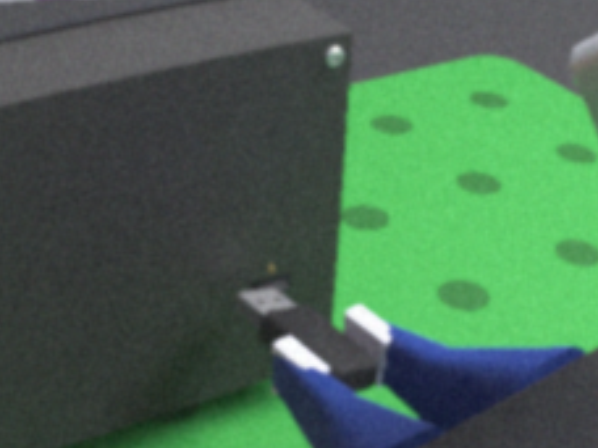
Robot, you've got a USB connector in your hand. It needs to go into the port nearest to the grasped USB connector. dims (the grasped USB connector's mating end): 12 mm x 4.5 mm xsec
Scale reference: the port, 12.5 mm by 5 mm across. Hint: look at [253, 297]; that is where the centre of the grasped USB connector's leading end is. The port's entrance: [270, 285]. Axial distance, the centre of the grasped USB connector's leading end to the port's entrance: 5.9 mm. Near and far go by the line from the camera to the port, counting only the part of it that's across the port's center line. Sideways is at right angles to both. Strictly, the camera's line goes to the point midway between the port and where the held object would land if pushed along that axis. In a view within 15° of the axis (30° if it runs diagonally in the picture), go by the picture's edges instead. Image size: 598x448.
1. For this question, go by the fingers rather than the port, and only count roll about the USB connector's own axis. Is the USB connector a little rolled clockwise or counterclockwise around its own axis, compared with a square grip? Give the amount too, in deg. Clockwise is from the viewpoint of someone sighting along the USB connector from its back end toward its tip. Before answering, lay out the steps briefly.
Across its tip, its midline runs from [251, 305] to [255, 290]
Square in the fingers, that would run from [253, 305] to [253, 290]
So it's rolled about 15° clockwise
So: Clockwise, 15°
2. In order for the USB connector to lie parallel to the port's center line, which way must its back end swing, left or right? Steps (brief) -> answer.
Tip at [253, 297]
30 mm back along its center line: [329, 358]
If it were straight, that would be at [315, 363]
The difference has a component of 13.9 px right
At about 4.24 px/mm, that's 13.9 / 4.24 = 3.3 mm
Its back end leans asin(3.3 / 30) = 6° that way, so its tip points left
So: Left
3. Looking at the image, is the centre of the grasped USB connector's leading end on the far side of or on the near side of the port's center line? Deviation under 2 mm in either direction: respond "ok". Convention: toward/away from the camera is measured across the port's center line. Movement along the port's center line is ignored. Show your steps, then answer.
Tip at [253, 297], port at [270, 285]
Gap along the axis ≈ 5.9 mm
Pushed straight in, it lands at [242, 286]
Its miss has a component of 18.9 px to the near side
Scale that way ≈ 2.75 px/mm
Offset = 18.9 / 2.75 = 6.9 mm
So: Near side
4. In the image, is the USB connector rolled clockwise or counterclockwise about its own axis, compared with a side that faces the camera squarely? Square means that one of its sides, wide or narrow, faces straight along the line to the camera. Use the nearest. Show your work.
Across its tip, its midline runs from [251, 305] to [255, 290]
Square to the camera, that would run from [247, 304] to [258, 290]
So it's rolled about 34° counterclockwise
So: Counterclockwise
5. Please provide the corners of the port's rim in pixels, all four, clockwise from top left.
[249, 283], [291, 271], [290, 286], [249, 299]
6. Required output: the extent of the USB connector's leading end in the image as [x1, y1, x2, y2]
[233, 287, 273, 308]
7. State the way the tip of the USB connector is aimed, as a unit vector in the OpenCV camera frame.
[-0.53, -0.53, 0.66]
